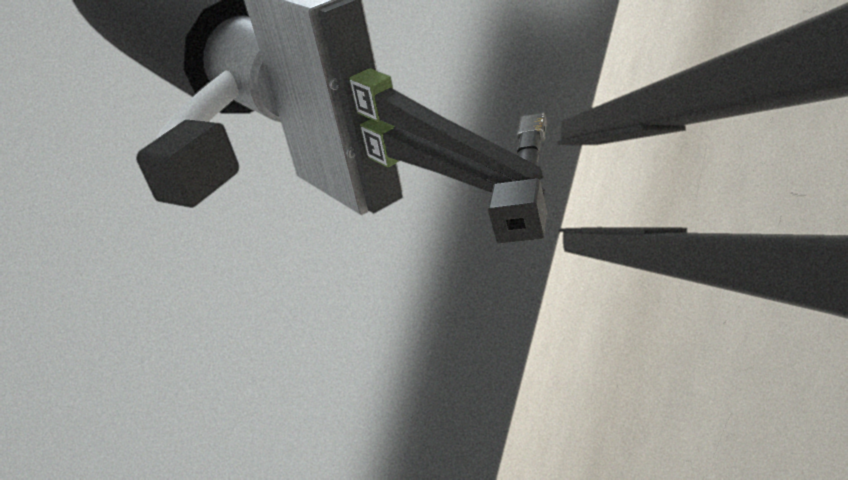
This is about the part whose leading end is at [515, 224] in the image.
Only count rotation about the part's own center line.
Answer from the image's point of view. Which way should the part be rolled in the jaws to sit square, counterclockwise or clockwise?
clockwise
